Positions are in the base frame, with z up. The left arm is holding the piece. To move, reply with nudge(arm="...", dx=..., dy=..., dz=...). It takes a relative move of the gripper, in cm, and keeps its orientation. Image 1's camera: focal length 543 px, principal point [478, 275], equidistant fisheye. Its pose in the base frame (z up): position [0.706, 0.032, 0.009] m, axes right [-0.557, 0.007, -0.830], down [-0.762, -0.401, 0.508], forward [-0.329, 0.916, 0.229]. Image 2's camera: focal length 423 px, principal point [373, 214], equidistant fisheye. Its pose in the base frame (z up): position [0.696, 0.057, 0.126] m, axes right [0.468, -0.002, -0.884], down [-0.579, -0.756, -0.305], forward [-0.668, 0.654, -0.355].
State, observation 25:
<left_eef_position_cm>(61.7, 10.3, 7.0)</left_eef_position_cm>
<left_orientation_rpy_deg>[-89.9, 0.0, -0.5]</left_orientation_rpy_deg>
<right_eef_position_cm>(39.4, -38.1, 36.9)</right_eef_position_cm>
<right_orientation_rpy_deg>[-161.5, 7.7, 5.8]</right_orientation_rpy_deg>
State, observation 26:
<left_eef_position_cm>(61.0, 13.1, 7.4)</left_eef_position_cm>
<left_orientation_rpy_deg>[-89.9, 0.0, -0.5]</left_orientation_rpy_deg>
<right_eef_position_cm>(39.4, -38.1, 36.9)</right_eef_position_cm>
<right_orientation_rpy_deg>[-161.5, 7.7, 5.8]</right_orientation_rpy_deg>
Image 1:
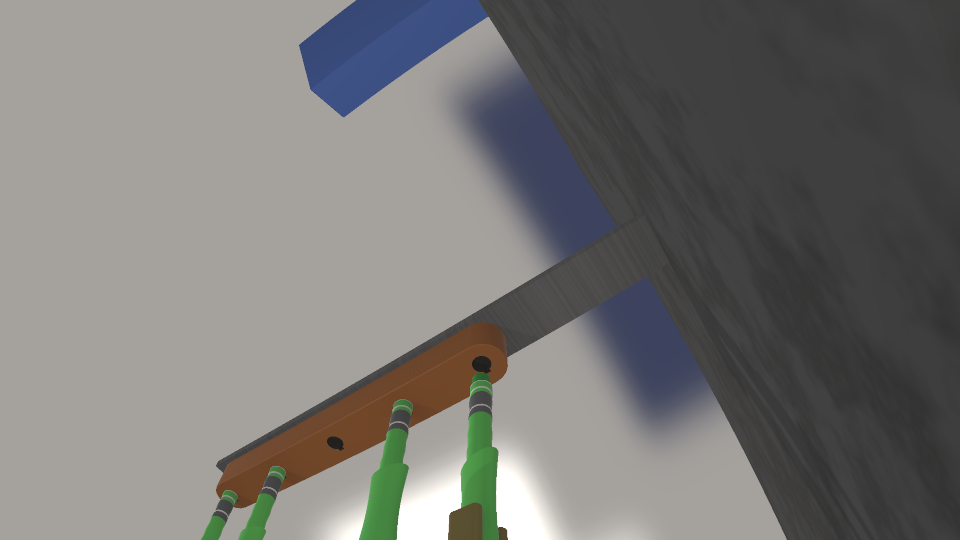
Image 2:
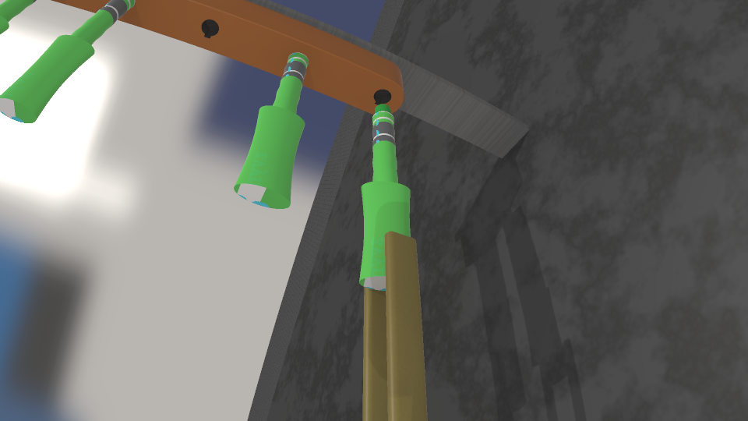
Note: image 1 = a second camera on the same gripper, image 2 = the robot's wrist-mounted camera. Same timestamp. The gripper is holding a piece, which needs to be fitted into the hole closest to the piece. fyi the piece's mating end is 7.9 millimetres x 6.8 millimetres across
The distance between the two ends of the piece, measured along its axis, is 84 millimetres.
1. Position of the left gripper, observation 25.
(61.7, 10.3, 7.0)

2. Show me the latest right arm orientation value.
[-161.5, 7.7, 5.8]

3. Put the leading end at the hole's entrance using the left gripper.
nudge(arm="left", dx=0.0, dy=1.1, dz=0.0)
